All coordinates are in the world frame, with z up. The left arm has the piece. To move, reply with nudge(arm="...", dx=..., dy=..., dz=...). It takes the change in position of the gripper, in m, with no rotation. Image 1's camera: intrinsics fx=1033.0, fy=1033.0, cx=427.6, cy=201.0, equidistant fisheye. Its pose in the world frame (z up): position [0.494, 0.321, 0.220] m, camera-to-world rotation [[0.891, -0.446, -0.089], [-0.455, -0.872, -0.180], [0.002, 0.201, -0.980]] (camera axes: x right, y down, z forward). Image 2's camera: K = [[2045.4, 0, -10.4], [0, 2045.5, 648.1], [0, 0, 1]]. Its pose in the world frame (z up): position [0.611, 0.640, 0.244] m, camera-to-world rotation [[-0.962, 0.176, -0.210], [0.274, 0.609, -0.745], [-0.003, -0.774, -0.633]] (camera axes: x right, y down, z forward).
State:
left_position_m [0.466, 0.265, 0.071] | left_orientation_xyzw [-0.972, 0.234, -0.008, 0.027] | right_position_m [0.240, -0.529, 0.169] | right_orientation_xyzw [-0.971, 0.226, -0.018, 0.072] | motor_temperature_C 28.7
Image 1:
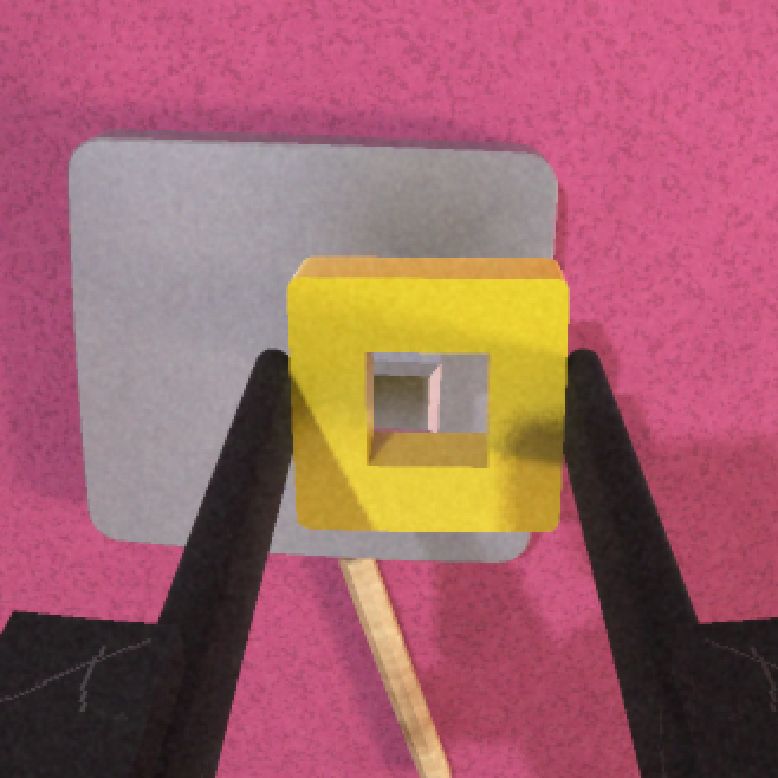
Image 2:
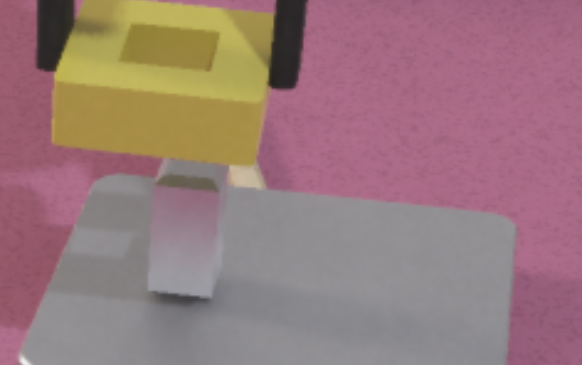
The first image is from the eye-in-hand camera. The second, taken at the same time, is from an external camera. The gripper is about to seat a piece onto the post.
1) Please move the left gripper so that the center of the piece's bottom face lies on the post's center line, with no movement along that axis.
nudge(arm="left", dx=-0.010, dy=-0.007, dz=0.000)
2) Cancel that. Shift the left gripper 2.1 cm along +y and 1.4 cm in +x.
nudge(arm="left", dx=0.014, dy=0.021, dz=0.000)
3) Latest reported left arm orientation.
[-0.972, 0.234, -0.008, 0.027]
